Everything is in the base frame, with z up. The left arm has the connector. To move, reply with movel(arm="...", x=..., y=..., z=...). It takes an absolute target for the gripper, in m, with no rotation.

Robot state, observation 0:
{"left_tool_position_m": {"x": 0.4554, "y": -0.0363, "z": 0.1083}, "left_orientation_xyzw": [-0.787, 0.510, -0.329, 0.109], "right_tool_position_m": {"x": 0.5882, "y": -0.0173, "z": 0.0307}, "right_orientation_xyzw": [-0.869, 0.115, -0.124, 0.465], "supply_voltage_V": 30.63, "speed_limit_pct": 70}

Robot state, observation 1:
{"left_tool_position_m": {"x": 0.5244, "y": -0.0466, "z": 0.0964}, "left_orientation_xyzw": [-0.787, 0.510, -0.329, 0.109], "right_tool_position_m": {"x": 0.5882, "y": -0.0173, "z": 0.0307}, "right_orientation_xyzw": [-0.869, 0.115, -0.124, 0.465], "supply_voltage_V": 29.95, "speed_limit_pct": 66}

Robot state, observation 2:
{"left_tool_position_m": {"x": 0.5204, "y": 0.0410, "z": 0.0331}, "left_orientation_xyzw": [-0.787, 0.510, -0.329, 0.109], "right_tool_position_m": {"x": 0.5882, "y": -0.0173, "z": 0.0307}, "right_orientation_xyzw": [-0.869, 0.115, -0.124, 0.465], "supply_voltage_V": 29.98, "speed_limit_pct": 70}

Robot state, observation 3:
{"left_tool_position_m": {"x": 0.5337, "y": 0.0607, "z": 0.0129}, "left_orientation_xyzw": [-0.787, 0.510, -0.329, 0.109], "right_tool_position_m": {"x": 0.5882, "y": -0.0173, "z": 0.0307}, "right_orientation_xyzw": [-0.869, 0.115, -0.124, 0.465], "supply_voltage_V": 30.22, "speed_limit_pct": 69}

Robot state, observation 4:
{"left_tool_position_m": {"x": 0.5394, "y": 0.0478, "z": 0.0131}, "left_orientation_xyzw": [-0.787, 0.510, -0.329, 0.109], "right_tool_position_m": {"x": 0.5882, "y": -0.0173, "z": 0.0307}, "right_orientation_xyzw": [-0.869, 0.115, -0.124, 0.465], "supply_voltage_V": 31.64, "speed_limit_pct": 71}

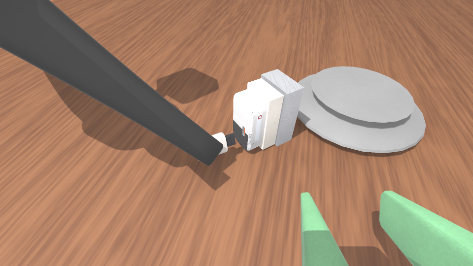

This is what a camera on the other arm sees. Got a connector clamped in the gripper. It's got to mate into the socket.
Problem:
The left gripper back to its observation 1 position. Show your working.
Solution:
Now at {"x": 0.5394, "y": 0.0478, "z": 0.0131}
Move by {"x": -0.0150, "y": -0.0944, "z": 0.0833}
x: 0.5394 - 0.0150 = 0.5244
y: 0.0478 - 0.0944 = -0.0466
z: 0.0131 + 0.0833 = 0.0964
Answer: movel(arm="left", x=0.5244, y=-0.0466, z=0.0964)

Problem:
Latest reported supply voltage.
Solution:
31.64 V
